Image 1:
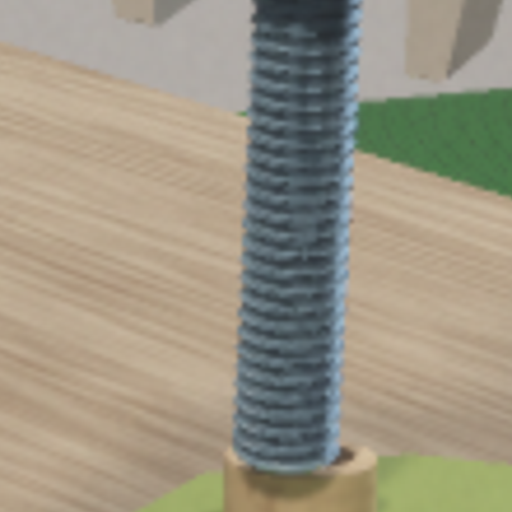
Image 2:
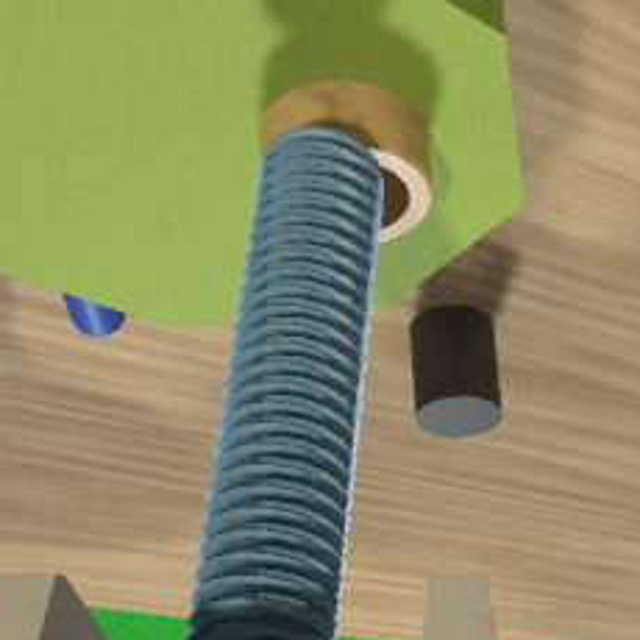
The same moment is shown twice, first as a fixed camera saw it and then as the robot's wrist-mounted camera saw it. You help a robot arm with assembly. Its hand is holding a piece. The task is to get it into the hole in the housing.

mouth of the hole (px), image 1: [300, 454]
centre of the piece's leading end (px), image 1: [285, 452]
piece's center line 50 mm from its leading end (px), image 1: [306, 23]
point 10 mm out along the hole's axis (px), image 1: [301, 367]
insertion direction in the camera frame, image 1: [-0.03, 0.96, 0.26]
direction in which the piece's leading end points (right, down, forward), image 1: [-0.08, 0.89, 0.45]
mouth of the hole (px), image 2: [348, 198]
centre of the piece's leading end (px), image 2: [323, 171]
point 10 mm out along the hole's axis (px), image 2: [353, 283]
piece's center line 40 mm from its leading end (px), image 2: [277, 520]
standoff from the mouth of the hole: 2.1 mm
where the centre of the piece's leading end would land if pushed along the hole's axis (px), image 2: [322, 153]
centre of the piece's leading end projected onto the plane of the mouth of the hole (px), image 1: [285, 471]
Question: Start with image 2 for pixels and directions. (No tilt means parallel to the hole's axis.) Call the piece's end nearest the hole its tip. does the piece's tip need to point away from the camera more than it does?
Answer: no
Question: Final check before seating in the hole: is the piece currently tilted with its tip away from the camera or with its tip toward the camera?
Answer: It is tilted with its tip 9° away from the camera.
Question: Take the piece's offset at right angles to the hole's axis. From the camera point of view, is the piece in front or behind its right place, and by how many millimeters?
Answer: In front, 7.2 mm
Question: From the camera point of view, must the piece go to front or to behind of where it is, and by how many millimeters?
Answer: To behind, 7.2 mm
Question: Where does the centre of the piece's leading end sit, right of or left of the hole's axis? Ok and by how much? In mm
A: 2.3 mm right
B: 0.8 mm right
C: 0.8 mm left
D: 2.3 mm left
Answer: D
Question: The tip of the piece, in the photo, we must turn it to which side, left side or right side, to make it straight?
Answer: left
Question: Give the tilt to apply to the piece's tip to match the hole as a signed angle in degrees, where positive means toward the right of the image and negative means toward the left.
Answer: -8°
